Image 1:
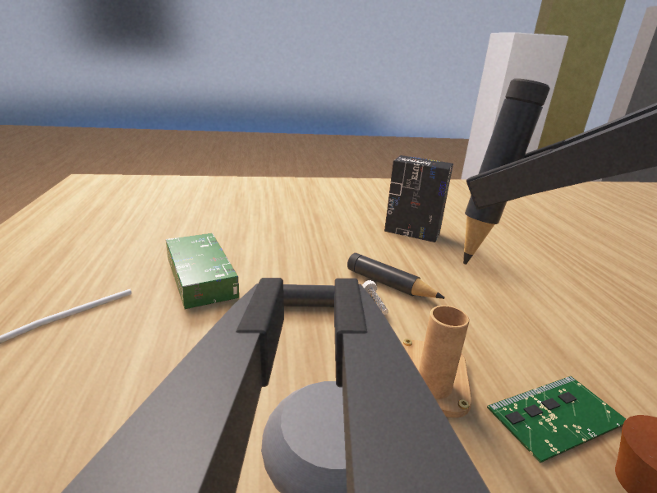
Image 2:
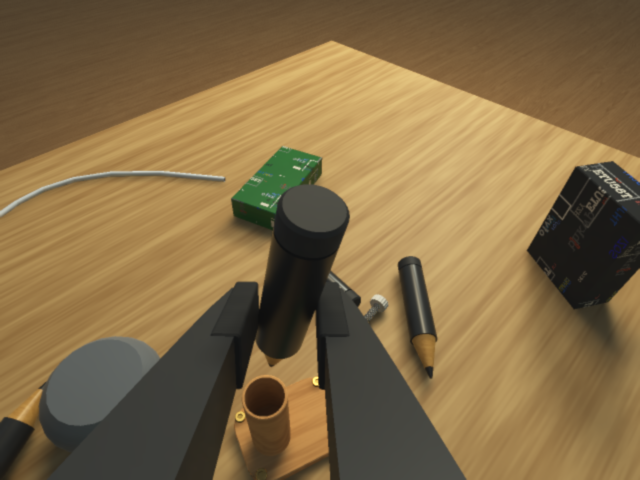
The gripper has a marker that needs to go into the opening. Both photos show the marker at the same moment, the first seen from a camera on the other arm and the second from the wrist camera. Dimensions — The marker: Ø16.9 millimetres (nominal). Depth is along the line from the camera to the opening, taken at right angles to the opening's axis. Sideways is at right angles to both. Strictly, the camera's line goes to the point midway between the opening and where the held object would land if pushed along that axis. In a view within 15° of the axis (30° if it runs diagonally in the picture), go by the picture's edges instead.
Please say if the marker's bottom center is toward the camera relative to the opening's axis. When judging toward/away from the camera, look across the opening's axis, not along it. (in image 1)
No

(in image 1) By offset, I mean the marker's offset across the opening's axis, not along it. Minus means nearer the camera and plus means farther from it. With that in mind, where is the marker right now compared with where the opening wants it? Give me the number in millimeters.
+4.5 mm

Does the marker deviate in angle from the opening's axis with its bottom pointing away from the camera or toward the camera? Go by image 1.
Toward

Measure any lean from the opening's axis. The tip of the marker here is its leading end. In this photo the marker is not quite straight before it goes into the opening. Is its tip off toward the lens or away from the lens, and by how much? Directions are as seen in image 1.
Toward the lens, 9°

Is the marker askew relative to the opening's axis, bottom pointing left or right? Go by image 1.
Left
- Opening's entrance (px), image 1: (449,315)
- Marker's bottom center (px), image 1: (464,263)
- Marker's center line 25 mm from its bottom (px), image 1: (481,218)
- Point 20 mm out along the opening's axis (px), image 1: (456,284)
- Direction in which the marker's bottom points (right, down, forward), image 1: [-0.22, 0.92, 0.34]
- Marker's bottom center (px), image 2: (271,365)
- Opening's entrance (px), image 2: (264,396)
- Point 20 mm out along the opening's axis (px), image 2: (261,376)
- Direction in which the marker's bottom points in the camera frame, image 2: [-0.18, 0.61, 0.77]
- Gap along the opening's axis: 30.3 mm
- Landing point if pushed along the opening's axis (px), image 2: (275,397)
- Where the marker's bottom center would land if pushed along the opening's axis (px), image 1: (453,312)

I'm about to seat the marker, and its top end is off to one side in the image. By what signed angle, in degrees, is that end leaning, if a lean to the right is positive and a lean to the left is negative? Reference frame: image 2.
9°

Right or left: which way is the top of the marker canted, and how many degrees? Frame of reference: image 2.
Right, 9 degrees
